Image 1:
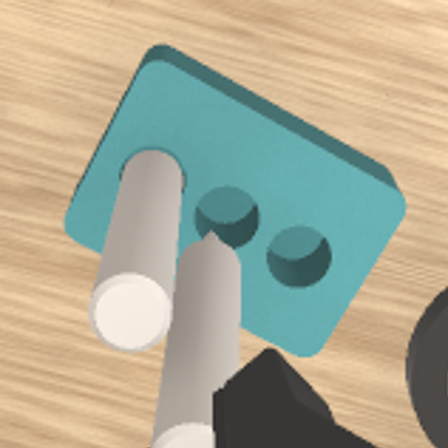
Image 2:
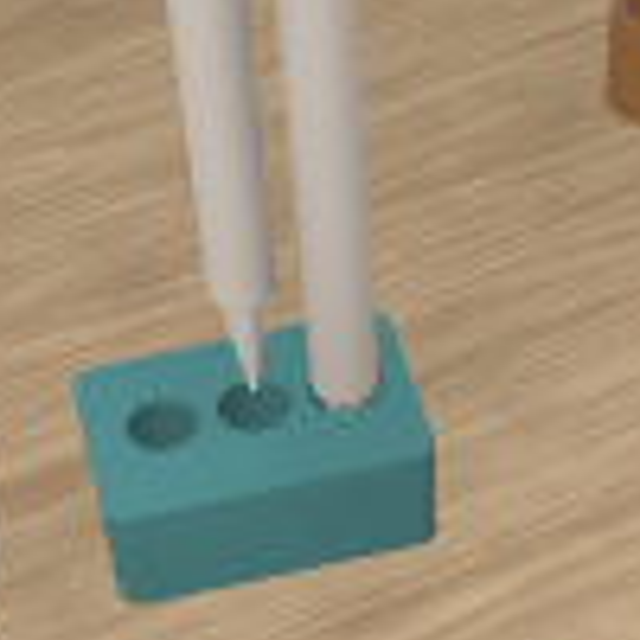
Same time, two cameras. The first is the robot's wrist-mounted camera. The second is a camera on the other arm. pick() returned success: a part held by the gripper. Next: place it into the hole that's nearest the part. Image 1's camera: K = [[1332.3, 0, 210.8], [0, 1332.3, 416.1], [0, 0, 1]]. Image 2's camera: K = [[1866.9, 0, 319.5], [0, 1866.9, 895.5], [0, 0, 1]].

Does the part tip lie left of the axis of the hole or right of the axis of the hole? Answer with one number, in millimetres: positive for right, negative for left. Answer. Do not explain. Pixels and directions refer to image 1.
-2.9

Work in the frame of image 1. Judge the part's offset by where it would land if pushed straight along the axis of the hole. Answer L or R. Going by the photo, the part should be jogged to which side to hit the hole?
R

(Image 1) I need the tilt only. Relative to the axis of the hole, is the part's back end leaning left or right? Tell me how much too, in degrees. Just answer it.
Left, 1.4 deg

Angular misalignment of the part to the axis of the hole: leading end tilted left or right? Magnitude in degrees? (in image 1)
Right, 1.4 deg

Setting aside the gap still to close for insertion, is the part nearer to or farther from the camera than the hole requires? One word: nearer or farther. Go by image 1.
farther

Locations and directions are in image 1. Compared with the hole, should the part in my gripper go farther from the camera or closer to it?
It should go closer to the camera.

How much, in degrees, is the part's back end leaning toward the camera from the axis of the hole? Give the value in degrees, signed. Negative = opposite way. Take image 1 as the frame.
-1.3

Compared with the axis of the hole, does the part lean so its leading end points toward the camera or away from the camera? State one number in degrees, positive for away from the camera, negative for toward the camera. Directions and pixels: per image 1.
-1.3
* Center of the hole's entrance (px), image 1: [226, 218]
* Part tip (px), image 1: [211, 235]
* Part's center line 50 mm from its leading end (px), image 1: [204, 331]
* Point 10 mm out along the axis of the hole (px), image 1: [227, 233]
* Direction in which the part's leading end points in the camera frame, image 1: [0.02, -0.42, 0.91]
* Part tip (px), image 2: [254, 387]
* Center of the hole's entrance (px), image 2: [254, 405]
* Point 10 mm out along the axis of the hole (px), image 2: [248, 359]
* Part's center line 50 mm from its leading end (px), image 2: [221, 119]
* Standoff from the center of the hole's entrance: 0.2 mm
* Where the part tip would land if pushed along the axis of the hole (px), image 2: [254, 387]
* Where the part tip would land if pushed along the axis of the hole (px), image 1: [211, 235]

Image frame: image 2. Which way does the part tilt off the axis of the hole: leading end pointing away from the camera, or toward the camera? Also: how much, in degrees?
Toward, 1.9 deg
